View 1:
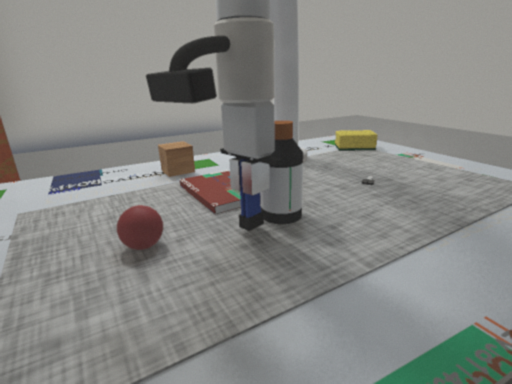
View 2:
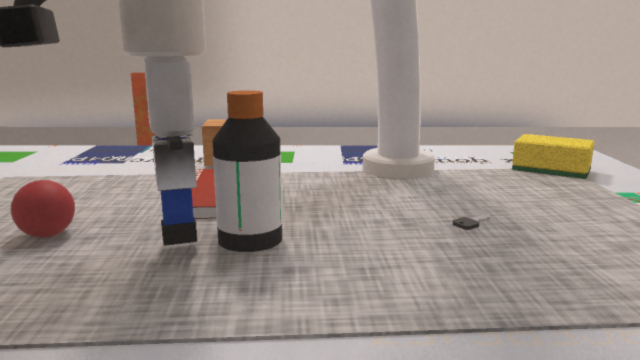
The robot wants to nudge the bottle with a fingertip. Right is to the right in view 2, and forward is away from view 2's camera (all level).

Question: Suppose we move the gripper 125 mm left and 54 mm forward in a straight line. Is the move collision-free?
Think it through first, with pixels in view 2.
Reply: Path of the gripper's tip: (179, 240) to (56, 217)
Height above the table: 7 mm to 7 mm
After 93 mm, a finger hits the ball at (74, 208).
Answer: No
